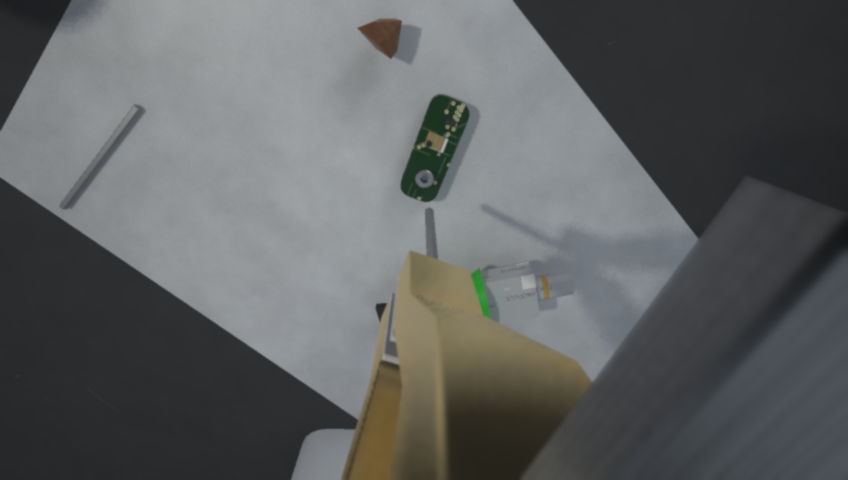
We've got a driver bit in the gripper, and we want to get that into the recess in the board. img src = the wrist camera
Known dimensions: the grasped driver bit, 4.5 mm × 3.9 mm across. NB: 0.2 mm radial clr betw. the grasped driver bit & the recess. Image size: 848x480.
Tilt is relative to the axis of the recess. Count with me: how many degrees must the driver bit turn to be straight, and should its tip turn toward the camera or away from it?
3 degrees, away from the camera.

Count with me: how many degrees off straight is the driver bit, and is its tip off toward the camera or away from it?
3 degrees, toward the camera.

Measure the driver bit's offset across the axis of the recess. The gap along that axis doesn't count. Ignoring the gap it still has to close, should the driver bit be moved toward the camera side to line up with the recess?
Yes

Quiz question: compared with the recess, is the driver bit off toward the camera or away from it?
Away from it

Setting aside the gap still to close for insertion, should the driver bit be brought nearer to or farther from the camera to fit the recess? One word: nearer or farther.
nearer

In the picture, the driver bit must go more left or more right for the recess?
More left

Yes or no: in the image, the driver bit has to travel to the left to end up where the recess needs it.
Yes
